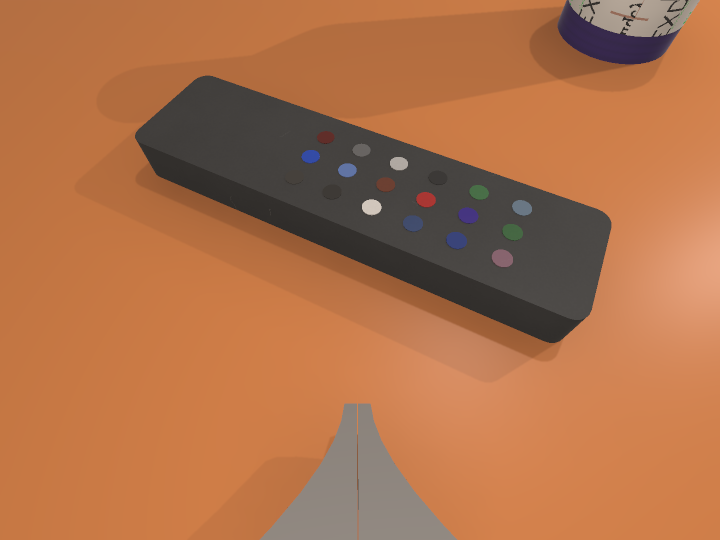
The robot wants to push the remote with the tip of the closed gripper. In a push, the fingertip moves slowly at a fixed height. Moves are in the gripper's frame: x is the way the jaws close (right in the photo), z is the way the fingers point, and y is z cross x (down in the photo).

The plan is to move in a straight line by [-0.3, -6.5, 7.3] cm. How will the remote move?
It slides along with almost no turn.

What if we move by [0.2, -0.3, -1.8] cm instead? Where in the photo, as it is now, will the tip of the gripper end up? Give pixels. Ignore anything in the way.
[365, 457]

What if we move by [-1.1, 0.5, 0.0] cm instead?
[318, 437]

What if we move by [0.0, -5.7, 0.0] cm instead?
[356, 226]

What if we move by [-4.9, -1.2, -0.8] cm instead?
[166, 405]

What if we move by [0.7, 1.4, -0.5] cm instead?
[381, 472]

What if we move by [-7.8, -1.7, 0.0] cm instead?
[71, 370]
